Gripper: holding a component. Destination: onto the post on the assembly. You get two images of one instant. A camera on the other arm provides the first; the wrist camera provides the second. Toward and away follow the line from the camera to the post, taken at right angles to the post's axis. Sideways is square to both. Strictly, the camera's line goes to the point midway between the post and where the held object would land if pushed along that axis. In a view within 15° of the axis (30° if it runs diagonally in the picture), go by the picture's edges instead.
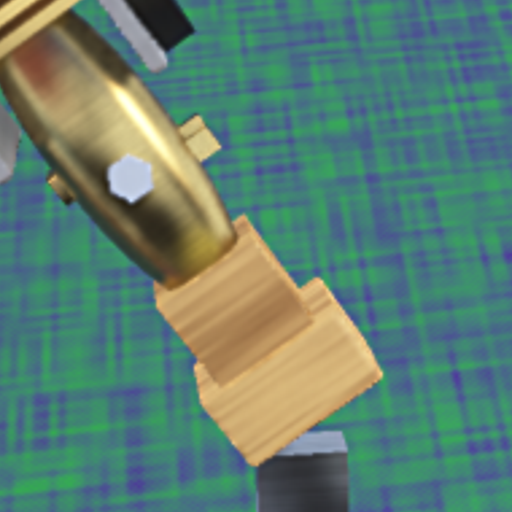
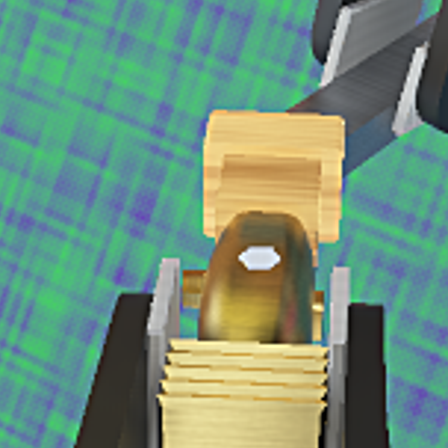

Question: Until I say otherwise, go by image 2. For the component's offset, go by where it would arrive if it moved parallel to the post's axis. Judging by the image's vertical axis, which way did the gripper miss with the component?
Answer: Up
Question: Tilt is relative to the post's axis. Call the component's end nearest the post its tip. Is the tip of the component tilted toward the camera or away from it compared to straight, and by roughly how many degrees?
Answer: Away from the camera, 25°
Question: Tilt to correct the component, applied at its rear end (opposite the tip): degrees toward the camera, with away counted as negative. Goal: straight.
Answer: -25°
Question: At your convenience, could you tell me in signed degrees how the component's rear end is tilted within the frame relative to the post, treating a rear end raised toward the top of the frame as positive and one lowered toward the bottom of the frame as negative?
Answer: -22°
